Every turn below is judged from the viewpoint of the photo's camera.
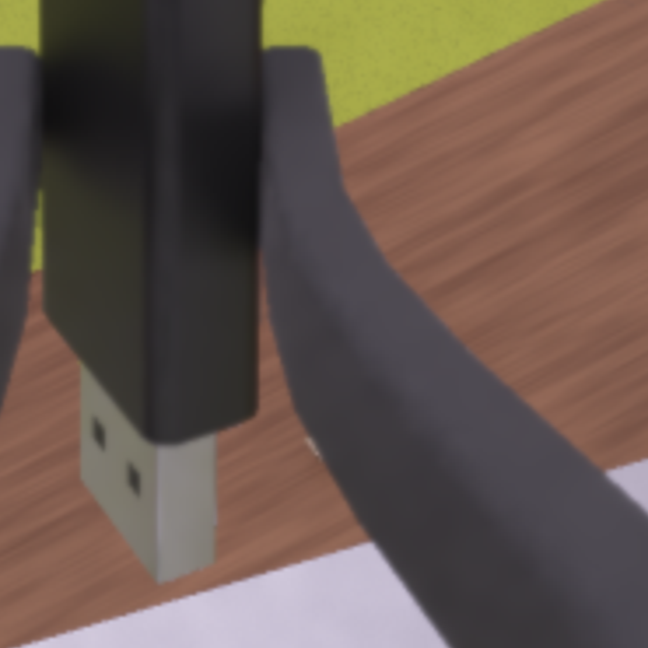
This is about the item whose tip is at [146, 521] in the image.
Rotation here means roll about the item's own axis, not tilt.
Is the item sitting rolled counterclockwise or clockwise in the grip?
Counterclockwise
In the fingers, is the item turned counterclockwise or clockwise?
Counterclockwise
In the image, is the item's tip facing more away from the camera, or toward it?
Away
